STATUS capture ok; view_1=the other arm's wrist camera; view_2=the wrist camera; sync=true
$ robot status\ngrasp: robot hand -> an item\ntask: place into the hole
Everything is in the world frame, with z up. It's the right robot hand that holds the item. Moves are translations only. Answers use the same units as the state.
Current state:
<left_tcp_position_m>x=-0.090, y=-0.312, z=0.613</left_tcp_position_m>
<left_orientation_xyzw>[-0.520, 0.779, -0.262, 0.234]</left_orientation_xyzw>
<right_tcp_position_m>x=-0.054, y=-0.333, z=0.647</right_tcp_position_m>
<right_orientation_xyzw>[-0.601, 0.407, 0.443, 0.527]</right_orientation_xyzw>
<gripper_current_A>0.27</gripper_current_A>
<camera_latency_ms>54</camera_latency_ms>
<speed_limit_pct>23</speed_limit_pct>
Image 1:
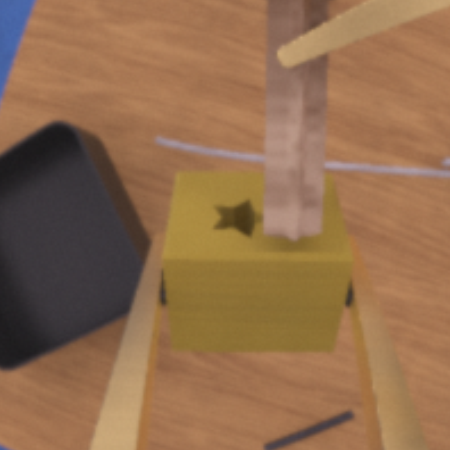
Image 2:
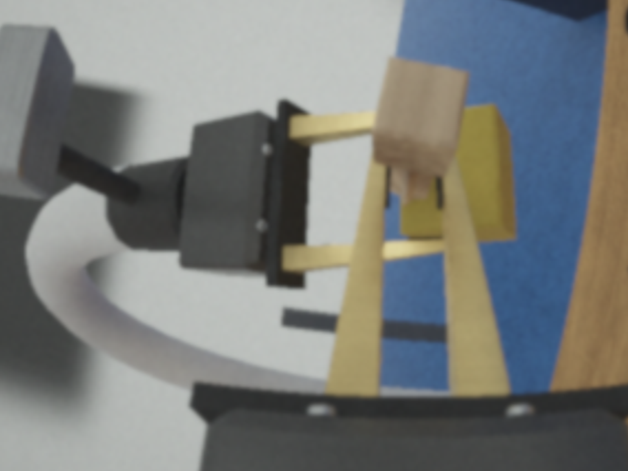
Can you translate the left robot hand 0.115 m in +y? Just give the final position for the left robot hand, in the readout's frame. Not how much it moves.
x=-0.090, y=-0.197, z=0.613
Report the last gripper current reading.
0.27 A
